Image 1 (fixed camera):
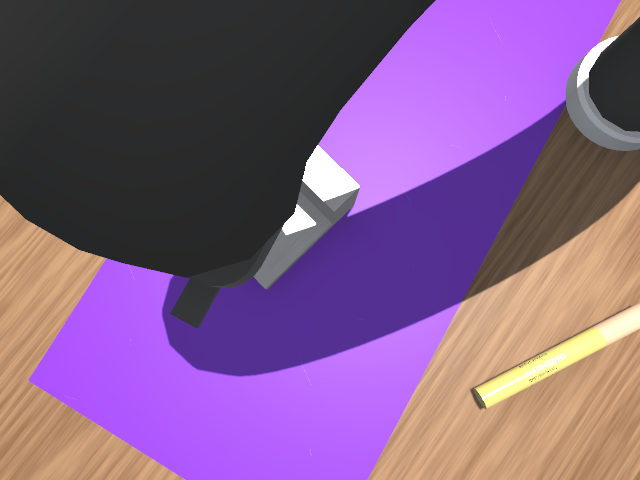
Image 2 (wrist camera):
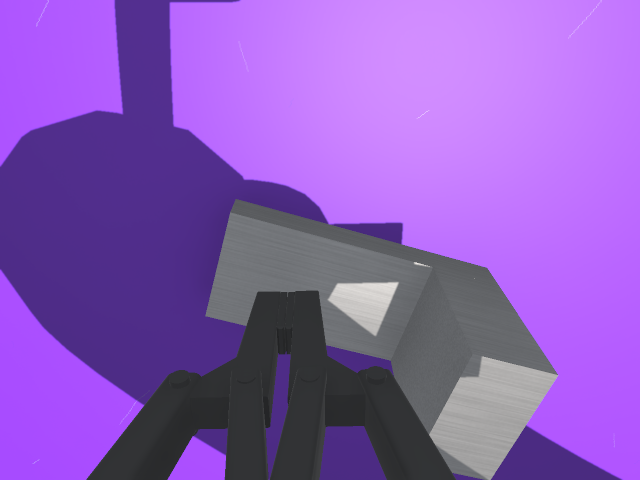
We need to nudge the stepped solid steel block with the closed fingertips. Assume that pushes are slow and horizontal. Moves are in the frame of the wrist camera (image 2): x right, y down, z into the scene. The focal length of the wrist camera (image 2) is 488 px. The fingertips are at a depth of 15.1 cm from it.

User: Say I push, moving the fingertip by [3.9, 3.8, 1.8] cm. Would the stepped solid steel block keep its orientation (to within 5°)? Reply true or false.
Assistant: false
